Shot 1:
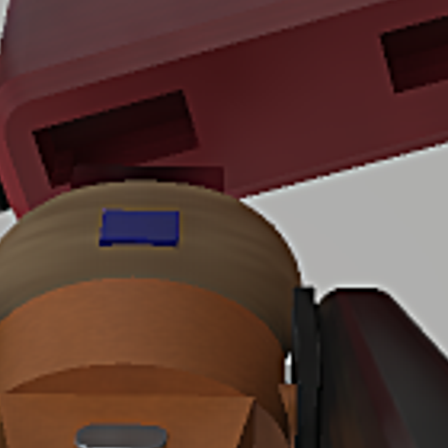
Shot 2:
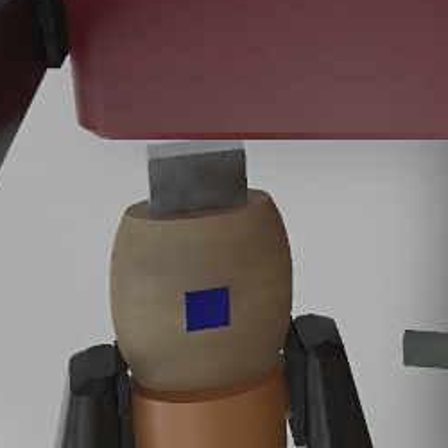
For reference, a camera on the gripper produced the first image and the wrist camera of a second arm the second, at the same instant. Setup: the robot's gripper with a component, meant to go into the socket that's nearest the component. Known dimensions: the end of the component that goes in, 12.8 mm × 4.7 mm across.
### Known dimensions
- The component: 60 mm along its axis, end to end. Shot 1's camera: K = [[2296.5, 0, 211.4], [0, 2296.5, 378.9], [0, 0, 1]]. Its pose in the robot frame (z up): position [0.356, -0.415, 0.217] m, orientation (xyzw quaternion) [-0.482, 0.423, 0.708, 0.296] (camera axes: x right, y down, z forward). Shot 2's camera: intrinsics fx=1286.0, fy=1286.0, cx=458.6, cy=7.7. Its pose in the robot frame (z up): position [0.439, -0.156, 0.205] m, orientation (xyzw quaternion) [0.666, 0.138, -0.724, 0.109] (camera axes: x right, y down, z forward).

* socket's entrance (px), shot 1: (116, 139)
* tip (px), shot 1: (149, 190)
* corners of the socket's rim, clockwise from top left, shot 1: (31, 131), (182, 88), (200, 147), (51, 188)
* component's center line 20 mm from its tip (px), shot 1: (141, 285)
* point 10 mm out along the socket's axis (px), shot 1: (113, 183)
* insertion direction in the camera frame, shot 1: [-0.01, -0.46, 0.89]
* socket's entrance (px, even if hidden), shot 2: (171, 120)
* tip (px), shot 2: (195, 146)
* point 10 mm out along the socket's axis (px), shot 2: (177, 189)
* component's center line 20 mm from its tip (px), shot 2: (202, 277)
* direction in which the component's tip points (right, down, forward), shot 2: [0.01, -0.95, -0.32]
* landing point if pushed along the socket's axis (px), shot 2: (192, 110)
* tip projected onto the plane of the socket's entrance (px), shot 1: (150, 167)

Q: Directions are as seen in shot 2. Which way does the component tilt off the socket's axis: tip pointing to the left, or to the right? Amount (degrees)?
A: right, 1°

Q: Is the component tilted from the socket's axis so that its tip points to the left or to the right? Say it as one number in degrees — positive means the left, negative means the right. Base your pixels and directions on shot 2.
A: -1

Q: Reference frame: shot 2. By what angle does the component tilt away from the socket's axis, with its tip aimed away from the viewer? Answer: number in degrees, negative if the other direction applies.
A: +1

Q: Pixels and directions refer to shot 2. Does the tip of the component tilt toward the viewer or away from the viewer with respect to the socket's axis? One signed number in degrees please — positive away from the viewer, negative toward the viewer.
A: +1

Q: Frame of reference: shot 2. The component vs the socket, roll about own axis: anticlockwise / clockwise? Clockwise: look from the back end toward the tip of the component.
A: clockwise

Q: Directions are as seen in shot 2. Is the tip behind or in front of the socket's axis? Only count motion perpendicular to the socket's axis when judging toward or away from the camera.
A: behind

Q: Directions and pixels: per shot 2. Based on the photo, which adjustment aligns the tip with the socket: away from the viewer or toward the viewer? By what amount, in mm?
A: toward, 2.7 mm

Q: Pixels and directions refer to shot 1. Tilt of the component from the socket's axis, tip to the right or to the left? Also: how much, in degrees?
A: right, 1°
